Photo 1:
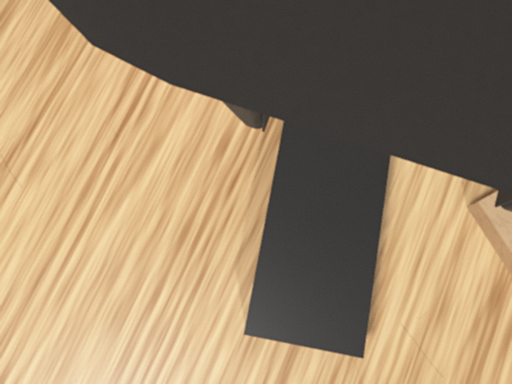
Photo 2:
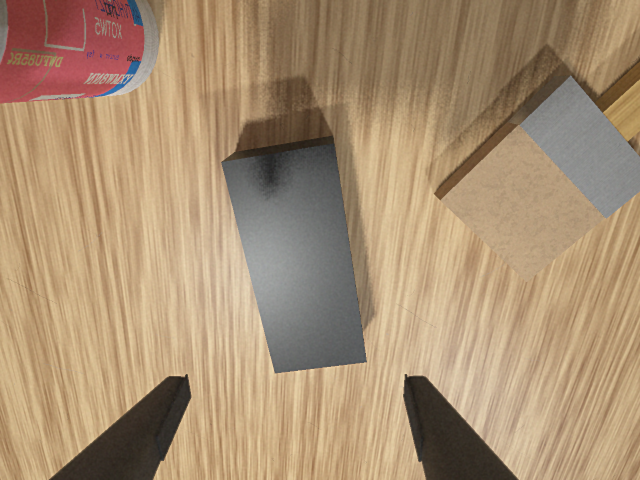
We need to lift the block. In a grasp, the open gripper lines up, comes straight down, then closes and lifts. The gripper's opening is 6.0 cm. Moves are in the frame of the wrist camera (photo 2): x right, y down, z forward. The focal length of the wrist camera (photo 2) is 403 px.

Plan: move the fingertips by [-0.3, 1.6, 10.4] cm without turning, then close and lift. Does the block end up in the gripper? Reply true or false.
false

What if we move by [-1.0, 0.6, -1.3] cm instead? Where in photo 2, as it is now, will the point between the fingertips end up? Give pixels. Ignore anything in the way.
[254, 428]

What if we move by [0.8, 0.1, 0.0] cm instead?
[324, 389]

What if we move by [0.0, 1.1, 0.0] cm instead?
[295, 424]

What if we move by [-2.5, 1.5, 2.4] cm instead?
[226, 403]

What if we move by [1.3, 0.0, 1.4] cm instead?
[339, 369]

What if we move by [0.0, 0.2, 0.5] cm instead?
[297, 387]

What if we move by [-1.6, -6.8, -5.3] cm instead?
[167, 56]
